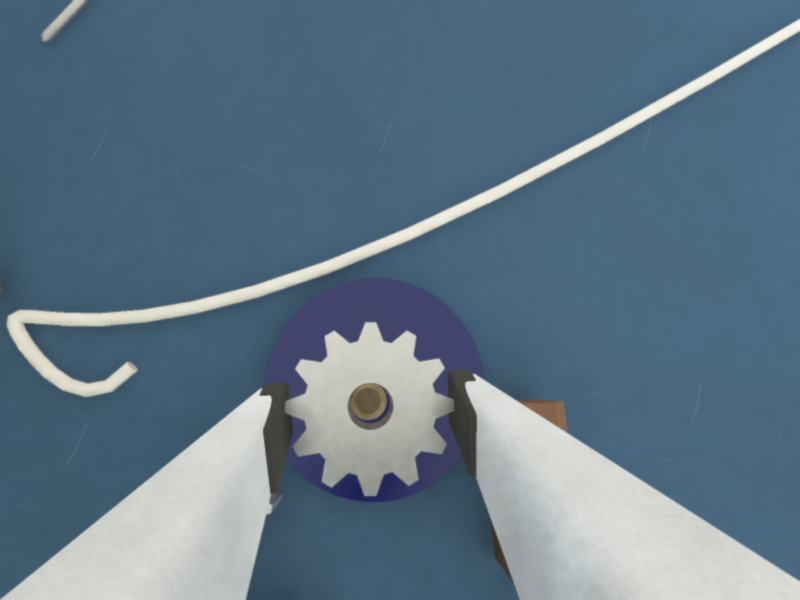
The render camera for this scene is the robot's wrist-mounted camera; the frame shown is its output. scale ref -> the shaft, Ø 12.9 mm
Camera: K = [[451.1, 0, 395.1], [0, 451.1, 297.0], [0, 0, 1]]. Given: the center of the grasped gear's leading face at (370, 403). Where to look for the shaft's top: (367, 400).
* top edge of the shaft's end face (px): (368, 387)
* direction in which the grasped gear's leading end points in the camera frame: [-0.06, 0.19, 0.98]
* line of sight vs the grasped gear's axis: 2 degrees

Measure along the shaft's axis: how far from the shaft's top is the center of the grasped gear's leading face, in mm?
Can't tell exactly from nearly end-on: about 0 to 12 mm. A look from the side would help.
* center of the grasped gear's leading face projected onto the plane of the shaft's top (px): (370, 403)

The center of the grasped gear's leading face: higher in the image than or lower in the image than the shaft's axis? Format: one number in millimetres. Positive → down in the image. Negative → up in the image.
1

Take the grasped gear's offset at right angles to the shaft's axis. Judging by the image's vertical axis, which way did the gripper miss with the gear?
Down

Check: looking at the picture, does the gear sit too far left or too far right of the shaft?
Too far right

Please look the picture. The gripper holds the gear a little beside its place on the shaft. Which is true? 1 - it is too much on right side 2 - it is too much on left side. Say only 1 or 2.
1
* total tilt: 0 degrees
